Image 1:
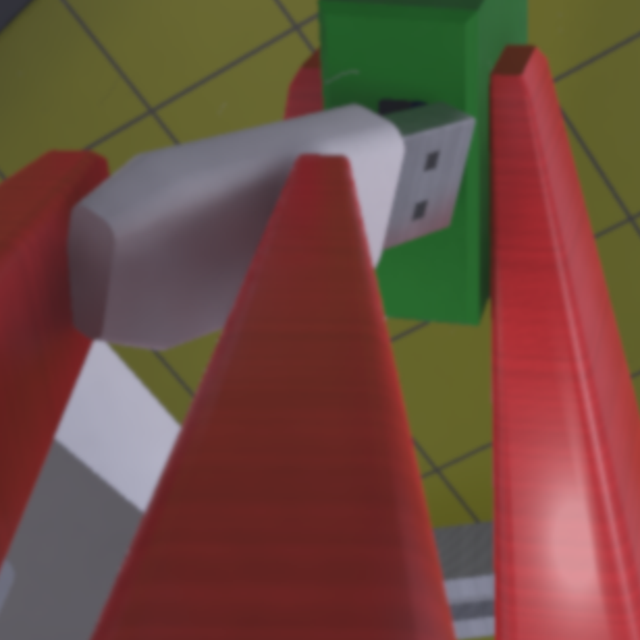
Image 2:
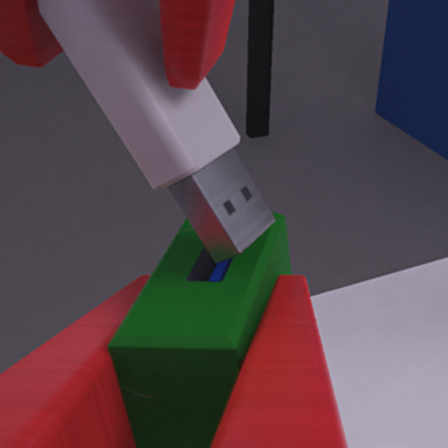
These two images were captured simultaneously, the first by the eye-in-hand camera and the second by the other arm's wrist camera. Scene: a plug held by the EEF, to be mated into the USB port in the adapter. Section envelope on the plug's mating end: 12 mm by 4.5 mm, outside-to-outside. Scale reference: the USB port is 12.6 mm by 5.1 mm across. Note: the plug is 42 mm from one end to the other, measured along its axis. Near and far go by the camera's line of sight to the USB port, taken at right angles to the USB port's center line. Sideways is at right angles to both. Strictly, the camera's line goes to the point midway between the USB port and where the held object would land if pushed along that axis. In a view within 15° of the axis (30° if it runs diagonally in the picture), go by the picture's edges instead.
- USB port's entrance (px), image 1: [404, 157]
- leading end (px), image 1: [446, 164]
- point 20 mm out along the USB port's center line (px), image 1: [352, 253]
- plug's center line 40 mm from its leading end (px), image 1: [111, 265]
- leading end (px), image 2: [247, 241]
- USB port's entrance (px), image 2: [215, 258]
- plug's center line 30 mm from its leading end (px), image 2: [123, 39]
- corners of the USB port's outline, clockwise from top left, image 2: [208, 237], [242, 237], [222, 282], [185, 281]
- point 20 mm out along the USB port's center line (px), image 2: [192, 121]
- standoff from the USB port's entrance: 2.4 mm
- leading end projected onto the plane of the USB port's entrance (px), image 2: [249, 256]
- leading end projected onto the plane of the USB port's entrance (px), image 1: [451, 153]
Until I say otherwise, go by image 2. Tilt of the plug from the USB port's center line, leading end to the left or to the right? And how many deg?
right, 23°
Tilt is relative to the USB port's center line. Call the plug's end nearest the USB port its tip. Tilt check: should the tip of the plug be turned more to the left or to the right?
left
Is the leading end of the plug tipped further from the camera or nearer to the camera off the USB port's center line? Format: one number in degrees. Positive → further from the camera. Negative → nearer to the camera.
-18
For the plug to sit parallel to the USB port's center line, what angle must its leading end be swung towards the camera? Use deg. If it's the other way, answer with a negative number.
-18
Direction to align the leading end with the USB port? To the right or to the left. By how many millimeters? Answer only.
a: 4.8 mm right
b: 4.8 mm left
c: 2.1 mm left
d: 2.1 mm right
b
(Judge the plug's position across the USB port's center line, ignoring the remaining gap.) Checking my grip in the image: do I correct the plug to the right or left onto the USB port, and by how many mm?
Left, 4.8 mm
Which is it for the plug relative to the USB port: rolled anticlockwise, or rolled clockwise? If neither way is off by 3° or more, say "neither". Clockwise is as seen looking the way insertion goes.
clockwise
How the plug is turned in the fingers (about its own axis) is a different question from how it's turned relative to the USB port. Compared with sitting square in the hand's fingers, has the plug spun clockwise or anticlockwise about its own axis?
clockwise
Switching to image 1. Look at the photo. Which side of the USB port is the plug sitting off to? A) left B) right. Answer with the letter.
B
